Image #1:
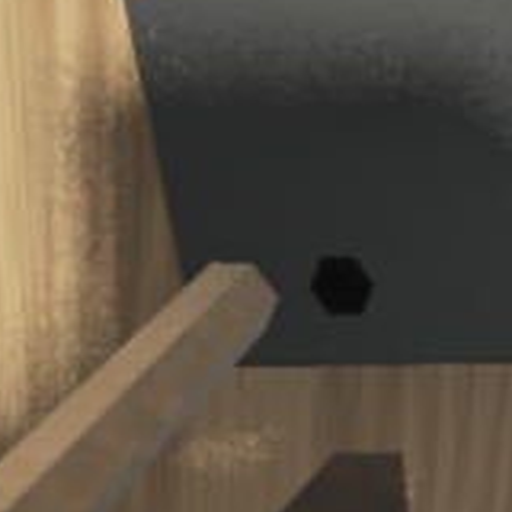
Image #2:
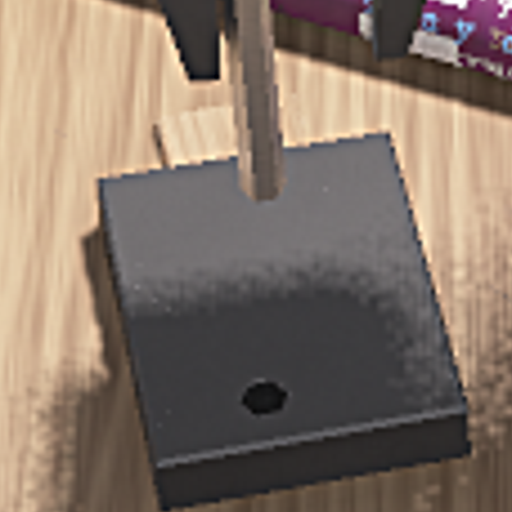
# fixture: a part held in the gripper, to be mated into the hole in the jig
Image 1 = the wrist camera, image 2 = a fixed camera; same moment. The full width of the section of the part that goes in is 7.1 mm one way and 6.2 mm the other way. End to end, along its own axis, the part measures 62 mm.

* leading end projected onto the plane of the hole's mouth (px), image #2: x=271, y=345
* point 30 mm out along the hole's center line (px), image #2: x=257, y=269
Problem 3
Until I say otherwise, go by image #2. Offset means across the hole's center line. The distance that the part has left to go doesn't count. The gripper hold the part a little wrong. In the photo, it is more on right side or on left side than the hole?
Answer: Right side
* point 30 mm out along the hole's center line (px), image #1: x=253, y=379
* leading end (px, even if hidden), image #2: x=263, y=187
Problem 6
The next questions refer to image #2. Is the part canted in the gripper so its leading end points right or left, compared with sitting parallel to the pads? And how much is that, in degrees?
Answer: right, 4°
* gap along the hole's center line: 37.2 mm
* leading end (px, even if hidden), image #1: x=240, y=295
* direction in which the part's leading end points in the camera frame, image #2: [0.00, 0.72, 0.69]
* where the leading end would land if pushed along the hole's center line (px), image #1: x=354, y=194
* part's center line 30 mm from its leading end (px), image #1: x=83, y=457
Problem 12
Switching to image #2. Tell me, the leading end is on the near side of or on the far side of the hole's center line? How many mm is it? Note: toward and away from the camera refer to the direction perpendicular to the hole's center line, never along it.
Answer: far side, 10.7 mm
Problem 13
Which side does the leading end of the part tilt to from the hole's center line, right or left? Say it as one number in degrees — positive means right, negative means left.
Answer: 2
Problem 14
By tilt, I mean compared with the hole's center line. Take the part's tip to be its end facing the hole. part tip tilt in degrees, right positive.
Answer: 2
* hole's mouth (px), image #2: x=264, y=397
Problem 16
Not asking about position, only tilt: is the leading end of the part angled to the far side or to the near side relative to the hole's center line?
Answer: far side
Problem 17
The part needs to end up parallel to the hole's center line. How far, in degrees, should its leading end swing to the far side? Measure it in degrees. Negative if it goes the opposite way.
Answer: -5
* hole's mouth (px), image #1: x=340, y=286
